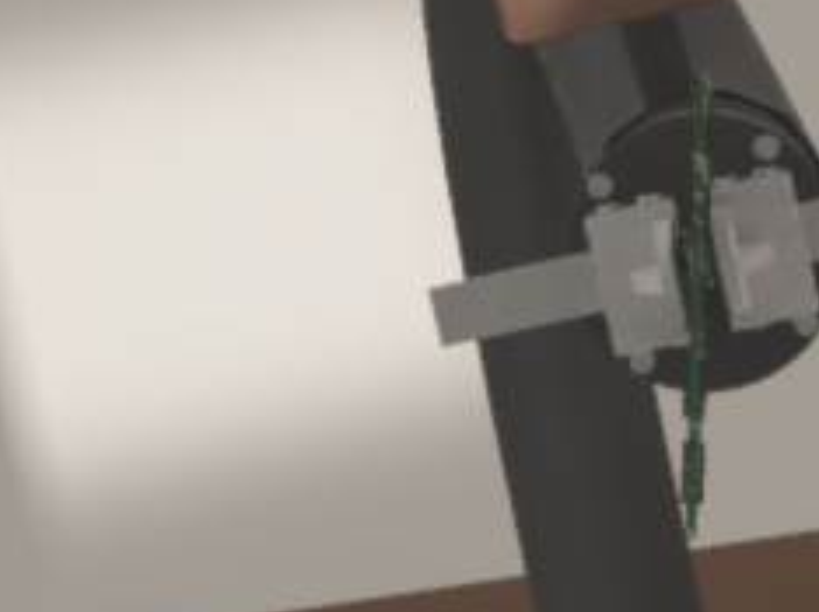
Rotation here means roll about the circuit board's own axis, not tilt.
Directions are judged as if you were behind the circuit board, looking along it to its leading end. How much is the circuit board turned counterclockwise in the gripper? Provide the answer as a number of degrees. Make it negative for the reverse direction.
+15
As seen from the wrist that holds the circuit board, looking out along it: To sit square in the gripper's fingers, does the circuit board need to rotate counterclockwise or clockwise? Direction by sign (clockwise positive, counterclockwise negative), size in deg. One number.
+15
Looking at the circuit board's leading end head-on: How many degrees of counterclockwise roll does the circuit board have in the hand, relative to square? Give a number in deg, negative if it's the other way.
-15
